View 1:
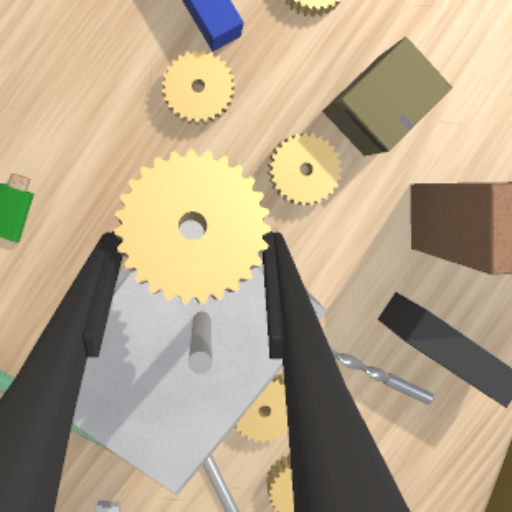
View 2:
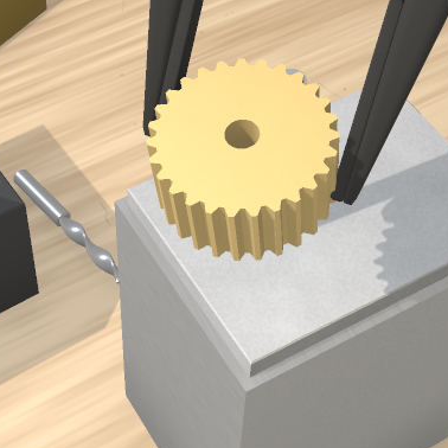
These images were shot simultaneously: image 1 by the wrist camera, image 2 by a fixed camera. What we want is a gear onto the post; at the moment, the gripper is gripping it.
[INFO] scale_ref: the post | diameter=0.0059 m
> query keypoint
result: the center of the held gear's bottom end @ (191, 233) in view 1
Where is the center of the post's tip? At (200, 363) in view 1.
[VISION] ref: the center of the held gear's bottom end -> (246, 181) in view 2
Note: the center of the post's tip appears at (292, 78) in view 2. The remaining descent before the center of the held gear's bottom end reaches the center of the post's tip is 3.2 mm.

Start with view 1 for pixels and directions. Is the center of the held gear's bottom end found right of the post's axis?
No
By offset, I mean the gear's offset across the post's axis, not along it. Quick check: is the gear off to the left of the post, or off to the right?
It's off to the left.
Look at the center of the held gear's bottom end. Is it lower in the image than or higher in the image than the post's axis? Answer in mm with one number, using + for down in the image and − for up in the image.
-32
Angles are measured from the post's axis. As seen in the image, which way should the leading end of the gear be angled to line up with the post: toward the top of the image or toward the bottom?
top
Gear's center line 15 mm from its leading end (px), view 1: (192, 226)
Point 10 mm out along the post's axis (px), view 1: (199, 374)
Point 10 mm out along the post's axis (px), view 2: (296, 42)
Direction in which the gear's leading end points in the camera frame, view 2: [0.11, 0.54, 0.83]
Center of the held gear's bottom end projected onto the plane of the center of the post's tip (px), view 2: (245, 192)
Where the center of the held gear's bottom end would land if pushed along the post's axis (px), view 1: (191, 232)
